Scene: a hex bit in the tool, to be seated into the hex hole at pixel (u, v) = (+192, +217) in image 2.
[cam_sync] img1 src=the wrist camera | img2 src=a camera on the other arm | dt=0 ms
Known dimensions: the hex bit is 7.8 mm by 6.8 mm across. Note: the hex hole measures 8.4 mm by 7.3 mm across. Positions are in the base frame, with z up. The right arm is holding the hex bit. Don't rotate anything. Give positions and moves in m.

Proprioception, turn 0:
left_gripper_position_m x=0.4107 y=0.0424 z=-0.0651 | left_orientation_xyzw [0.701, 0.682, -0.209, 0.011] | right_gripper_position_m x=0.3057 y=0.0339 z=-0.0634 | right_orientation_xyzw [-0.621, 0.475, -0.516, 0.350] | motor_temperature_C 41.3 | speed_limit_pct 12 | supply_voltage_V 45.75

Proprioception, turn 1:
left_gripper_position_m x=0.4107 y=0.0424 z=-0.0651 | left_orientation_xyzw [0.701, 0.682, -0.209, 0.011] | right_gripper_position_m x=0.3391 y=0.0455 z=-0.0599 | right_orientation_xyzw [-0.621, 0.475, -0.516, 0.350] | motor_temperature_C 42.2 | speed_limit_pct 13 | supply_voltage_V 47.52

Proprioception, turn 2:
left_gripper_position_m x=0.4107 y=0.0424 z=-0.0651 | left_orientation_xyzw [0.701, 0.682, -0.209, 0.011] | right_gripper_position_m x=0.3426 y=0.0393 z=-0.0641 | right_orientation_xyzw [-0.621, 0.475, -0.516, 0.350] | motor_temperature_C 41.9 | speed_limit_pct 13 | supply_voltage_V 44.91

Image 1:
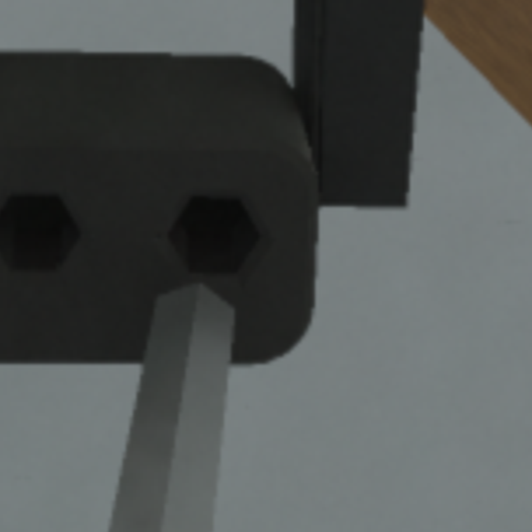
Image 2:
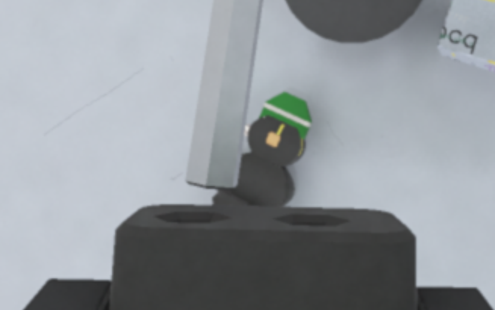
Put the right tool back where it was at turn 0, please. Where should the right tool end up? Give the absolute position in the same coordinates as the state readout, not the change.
x=0.3057 y=0.0339 z=-0.0634
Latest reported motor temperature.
41.9 C
